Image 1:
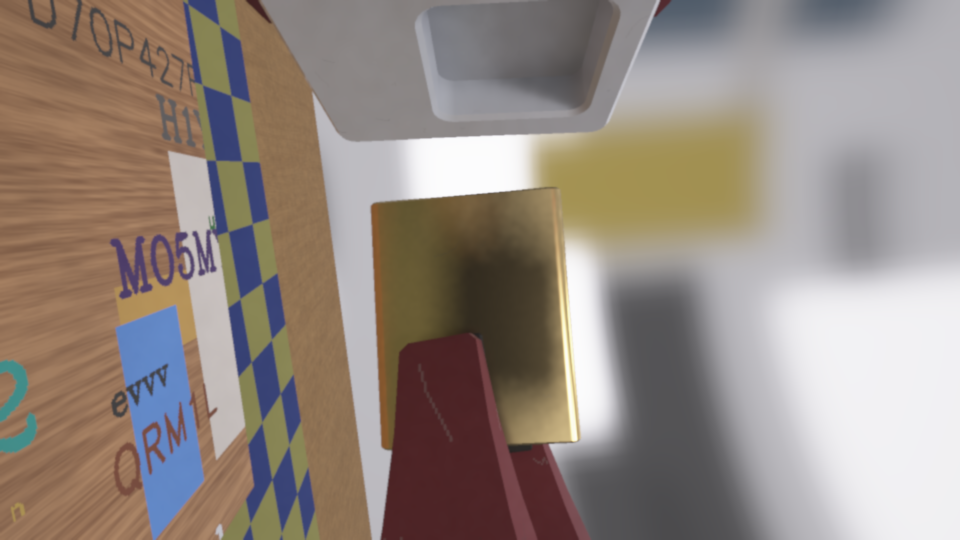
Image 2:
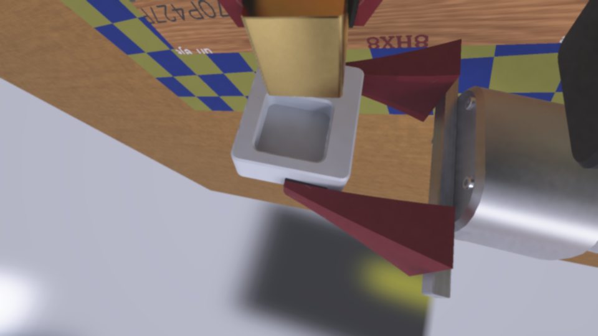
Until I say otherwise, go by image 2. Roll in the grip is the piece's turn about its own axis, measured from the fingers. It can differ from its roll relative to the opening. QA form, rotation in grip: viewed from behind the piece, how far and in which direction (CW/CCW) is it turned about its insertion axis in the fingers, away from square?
7° CW
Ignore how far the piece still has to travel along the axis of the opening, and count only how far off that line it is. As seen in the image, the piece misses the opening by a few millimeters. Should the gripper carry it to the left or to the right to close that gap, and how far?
To the left, 3.1 mm
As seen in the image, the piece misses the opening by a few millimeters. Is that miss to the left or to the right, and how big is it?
To the right, 3.1 mm
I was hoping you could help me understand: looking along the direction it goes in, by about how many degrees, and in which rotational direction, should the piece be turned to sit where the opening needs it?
3° clockwise
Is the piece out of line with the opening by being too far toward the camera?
No
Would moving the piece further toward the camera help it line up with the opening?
Yes
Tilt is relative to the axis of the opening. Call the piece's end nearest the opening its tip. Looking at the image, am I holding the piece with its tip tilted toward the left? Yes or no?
No
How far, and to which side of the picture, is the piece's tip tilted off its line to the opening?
9° to the right
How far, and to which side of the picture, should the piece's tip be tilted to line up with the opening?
9° to the left
